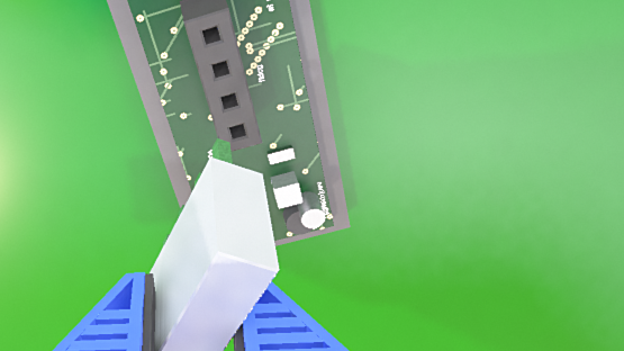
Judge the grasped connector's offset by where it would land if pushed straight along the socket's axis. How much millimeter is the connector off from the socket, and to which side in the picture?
10.4 mm to the left

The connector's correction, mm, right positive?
10.4 mm

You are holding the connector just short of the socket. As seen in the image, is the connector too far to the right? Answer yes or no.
No

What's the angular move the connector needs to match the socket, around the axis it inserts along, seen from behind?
38 degrees counterclockwise

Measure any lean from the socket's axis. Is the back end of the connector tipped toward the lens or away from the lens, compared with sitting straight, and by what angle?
Away from the lens, 2°

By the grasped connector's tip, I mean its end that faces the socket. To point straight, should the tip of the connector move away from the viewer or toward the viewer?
away

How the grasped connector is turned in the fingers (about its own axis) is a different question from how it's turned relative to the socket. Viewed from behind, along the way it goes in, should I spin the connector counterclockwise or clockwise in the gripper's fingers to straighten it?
counterclockwise

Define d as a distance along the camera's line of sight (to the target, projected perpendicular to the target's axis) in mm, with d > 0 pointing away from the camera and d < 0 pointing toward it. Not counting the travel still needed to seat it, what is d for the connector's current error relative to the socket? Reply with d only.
5.4

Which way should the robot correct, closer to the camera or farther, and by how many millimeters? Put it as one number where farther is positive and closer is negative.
-5.4 mm

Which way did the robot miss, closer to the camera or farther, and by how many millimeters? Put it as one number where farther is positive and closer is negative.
+5.4 mm

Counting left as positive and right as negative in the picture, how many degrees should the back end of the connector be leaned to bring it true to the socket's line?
-4°
